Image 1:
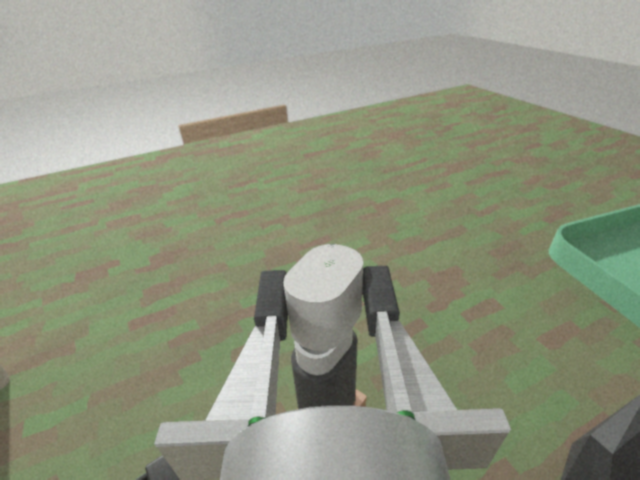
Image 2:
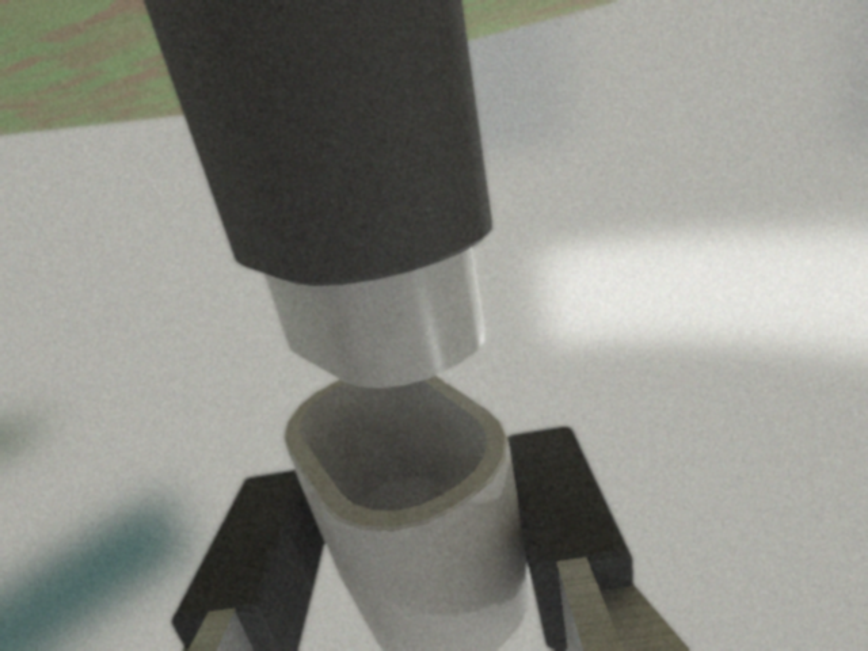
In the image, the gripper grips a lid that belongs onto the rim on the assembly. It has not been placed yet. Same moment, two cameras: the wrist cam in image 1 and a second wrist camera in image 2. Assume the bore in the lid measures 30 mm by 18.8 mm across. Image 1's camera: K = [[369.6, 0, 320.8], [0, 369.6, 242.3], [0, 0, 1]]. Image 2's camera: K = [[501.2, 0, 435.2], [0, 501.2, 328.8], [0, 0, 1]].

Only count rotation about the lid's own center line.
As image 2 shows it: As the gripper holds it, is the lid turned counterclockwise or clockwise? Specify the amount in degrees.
counterclockwise, 32°
